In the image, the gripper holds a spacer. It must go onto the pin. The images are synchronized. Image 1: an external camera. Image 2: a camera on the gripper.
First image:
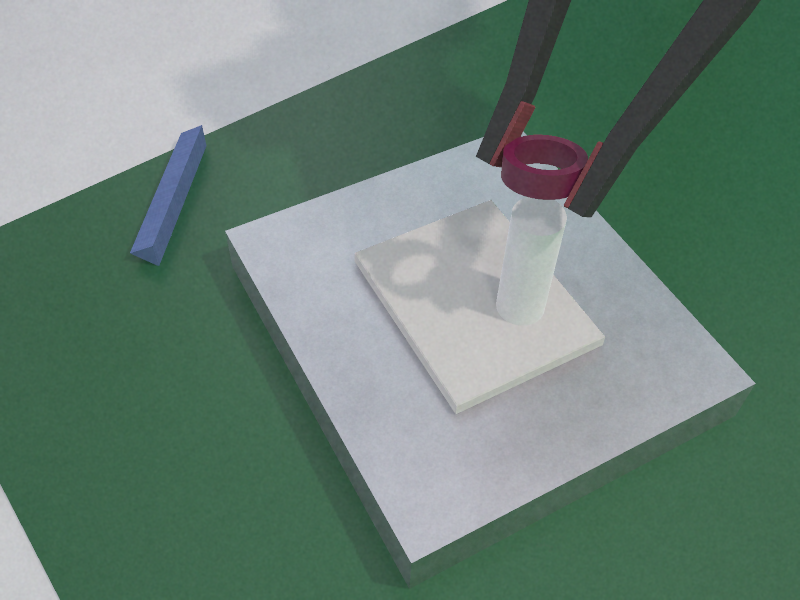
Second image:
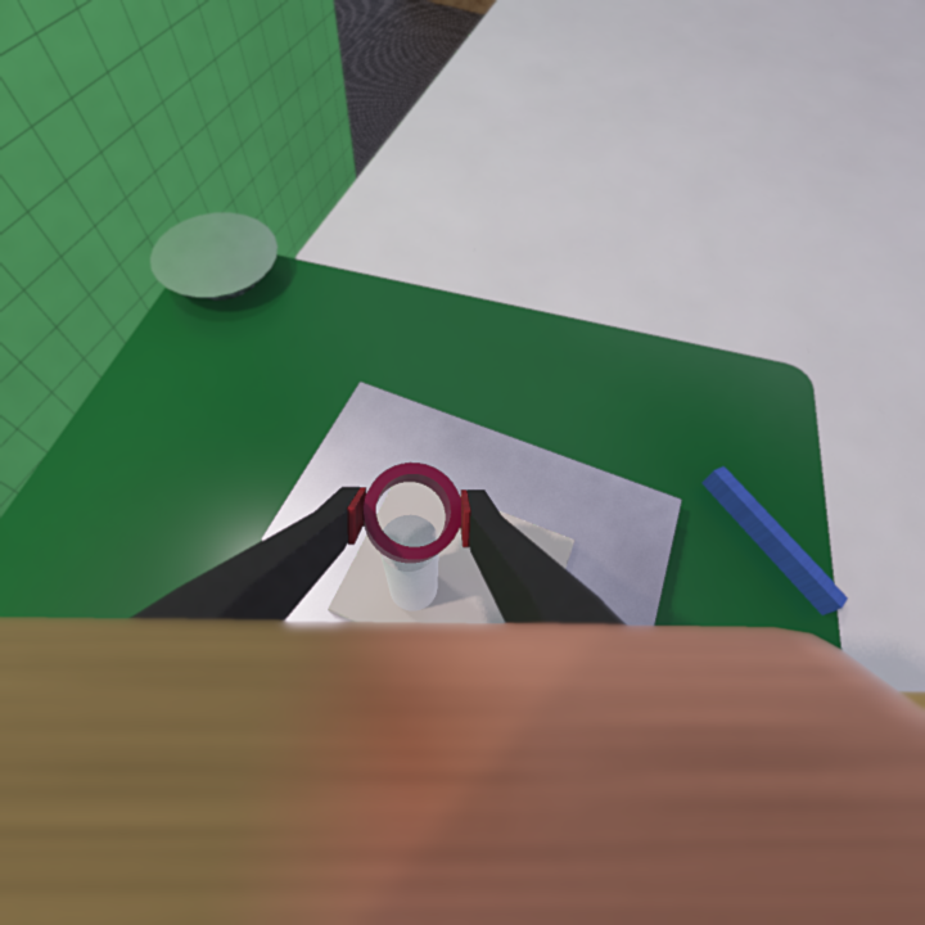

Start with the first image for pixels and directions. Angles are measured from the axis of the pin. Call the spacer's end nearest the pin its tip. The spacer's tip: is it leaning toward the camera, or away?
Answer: toward
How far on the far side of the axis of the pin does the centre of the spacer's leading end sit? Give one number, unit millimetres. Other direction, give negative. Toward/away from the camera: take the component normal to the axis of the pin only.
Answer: -1
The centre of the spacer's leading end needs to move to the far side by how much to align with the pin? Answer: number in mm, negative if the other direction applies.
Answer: 1
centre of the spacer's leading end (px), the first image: [542, 178]
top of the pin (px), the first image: [539, 215]
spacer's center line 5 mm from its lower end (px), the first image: [544, 164]
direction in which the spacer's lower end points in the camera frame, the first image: [-0.02, 0.79, 0.62]
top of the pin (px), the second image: [409, 542]
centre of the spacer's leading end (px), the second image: [410, 516]
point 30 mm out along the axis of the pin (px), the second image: [404, 500]
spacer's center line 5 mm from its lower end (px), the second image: [412, 512]
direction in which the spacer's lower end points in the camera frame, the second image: [-0.20, 0.29, 0.94]
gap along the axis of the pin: 17 mm
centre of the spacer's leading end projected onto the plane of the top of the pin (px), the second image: [412, 538]
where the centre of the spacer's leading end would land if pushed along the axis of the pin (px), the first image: [534, 216]
